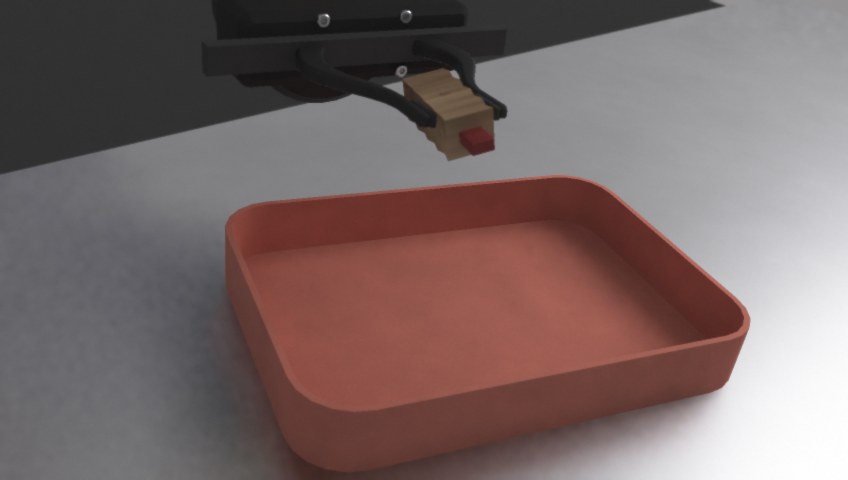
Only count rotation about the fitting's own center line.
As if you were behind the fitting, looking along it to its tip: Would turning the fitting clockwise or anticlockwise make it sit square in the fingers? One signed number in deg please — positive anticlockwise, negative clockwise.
+12

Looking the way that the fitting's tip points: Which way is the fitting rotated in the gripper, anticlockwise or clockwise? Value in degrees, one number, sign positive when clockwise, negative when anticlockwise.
+12
